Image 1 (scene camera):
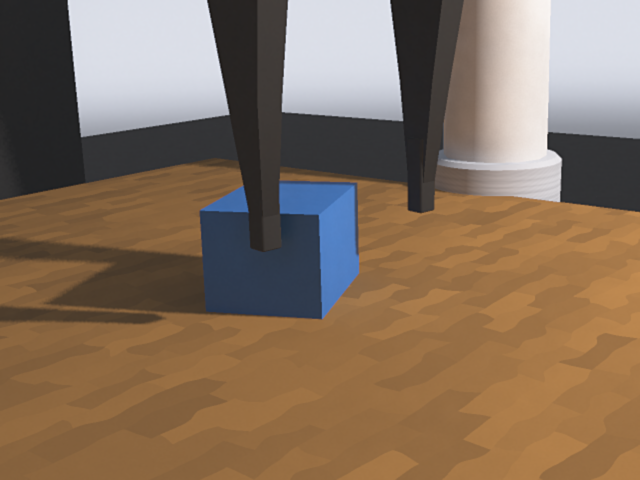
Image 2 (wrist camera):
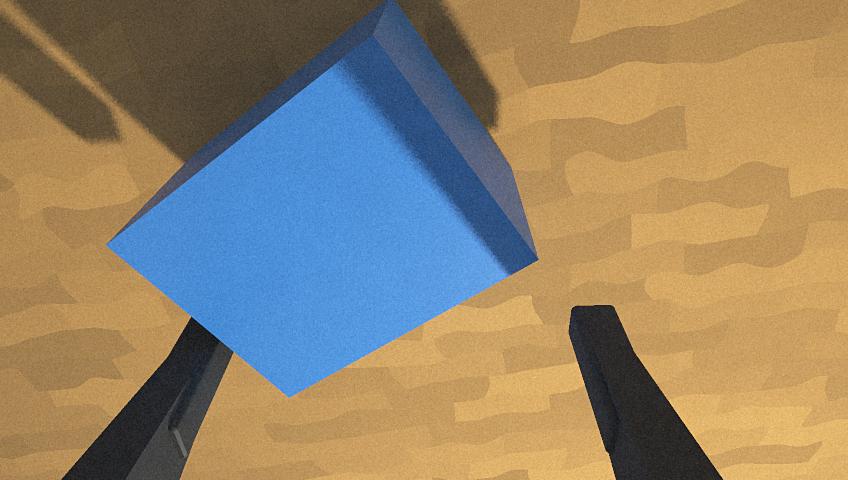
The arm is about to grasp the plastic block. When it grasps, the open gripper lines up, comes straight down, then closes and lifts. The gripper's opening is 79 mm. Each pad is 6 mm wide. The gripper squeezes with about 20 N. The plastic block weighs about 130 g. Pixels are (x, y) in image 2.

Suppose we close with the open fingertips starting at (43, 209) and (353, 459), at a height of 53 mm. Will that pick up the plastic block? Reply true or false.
false
